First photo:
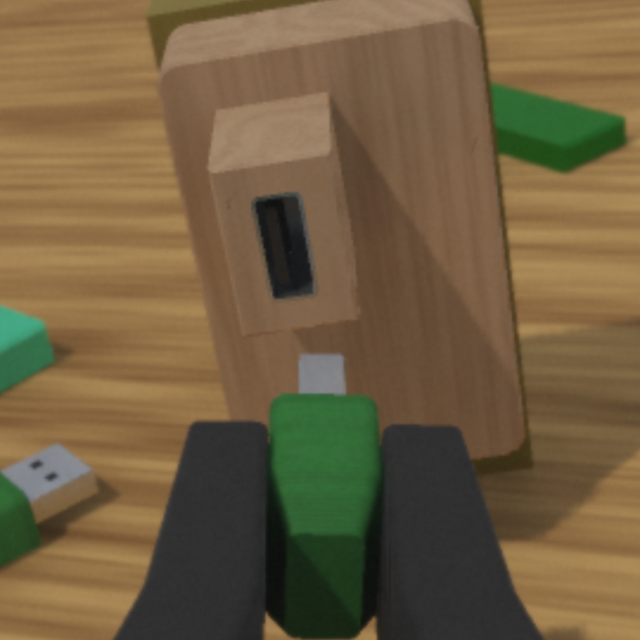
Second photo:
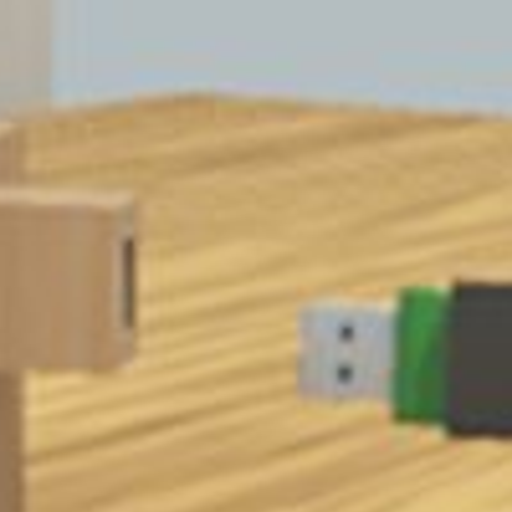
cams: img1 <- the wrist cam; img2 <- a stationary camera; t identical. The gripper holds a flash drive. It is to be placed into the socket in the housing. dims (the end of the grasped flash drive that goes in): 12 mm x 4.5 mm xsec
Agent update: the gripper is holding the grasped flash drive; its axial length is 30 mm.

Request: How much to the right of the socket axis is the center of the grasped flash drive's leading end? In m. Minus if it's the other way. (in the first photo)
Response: 0.0037
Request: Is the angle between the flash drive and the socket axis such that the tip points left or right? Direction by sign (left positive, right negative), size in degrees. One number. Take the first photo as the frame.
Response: 0
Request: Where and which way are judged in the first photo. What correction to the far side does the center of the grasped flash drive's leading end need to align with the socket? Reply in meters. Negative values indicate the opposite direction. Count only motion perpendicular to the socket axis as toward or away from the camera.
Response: -0.0075
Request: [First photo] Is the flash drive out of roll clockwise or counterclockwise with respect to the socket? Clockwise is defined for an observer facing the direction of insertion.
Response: clockwise
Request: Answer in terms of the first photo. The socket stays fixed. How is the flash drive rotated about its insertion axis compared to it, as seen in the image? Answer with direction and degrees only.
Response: clockwise 11 degrees
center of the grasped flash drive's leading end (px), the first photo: (320, 404)
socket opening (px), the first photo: (285, 248)
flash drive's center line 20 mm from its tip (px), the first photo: (322, 517)
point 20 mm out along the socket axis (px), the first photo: (283, 330)
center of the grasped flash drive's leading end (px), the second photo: (303, 351)
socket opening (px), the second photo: (128, 283)
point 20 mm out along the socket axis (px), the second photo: (285, 291)
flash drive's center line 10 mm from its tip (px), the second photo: (382, 355)
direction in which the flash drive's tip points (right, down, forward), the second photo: [-0.98, -0.05, 0.17]
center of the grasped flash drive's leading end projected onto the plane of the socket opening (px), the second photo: (131, 342)
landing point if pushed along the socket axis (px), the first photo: (317, 307)
